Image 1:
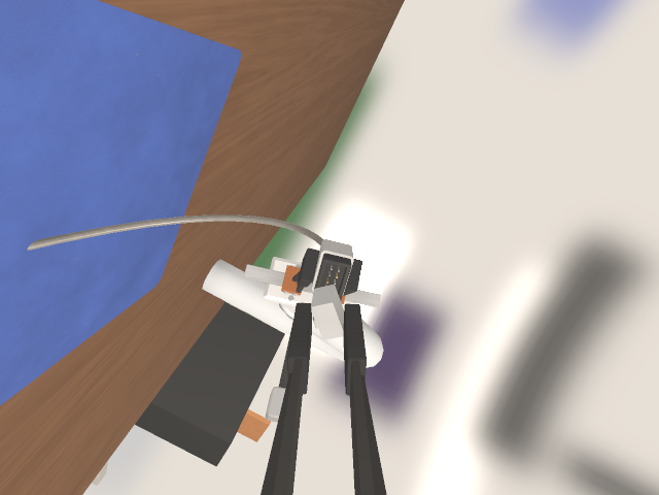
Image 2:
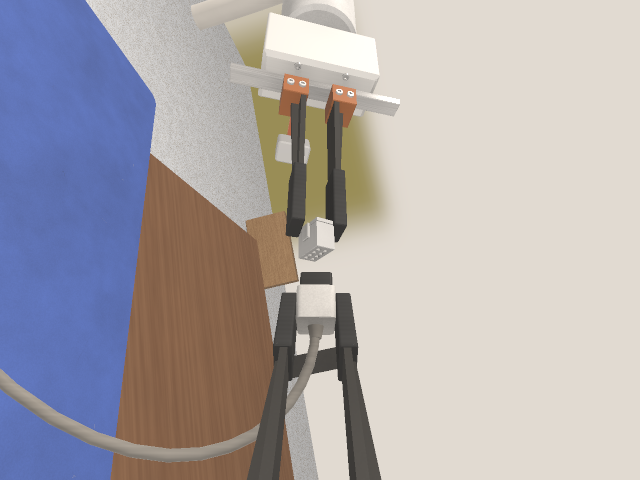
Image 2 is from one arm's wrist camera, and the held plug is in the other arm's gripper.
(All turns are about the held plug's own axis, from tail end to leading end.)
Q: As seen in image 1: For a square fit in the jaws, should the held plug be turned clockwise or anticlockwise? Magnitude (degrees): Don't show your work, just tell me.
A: Clockwise, 18 deg
